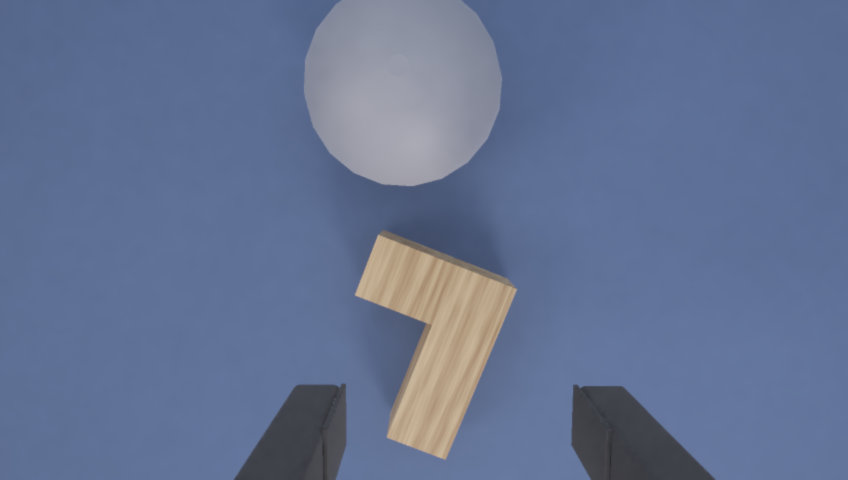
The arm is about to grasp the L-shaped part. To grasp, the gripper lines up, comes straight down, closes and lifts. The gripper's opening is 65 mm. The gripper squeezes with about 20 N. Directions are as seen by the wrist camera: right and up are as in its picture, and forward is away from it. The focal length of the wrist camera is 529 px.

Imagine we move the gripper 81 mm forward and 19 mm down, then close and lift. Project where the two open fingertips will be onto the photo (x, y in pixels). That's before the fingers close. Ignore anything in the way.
(373, 396) and (520, 396)

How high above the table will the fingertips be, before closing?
9 mm

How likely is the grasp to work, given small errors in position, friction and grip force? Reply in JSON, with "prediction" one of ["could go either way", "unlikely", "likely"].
{"prediction": "likely"}
